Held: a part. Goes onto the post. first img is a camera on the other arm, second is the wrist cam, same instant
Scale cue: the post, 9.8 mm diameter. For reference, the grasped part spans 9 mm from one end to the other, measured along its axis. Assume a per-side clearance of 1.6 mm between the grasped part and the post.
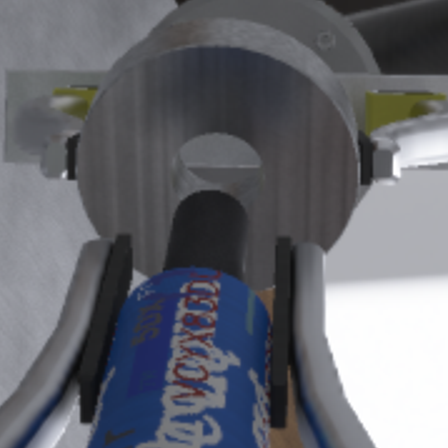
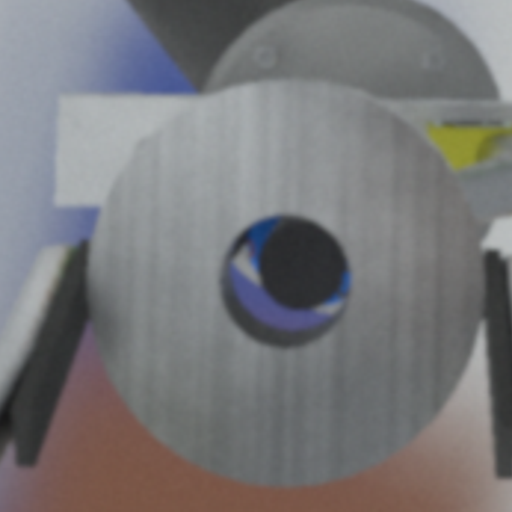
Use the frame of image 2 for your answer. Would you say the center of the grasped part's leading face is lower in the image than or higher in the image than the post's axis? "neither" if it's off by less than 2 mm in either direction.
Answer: neither
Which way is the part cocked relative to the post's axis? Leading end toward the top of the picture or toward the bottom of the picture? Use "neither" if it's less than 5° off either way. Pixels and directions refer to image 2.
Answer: neither
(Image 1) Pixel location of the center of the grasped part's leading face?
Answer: (217, 175)
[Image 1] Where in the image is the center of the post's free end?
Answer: (210, 223)
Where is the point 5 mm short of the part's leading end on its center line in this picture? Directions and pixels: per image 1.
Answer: (220, 158)
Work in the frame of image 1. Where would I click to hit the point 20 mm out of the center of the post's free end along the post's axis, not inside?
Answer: (221, 150)
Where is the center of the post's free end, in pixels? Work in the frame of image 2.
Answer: (301, 266)
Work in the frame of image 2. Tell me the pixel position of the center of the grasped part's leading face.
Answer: (292, 266)
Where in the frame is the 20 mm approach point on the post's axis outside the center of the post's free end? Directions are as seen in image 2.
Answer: (286, 299)
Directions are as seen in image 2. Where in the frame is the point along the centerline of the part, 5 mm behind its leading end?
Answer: (288, 274)
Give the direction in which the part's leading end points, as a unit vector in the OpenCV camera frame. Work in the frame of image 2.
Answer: [0.03, 0.09, 1.00]
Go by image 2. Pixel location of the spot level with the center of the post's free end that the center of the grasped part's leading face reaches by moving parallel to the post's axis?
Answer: (299, 252)
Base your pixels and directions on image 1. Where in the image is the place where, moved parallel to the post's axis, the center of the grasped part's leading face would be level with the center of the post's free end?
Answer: (212, 212)
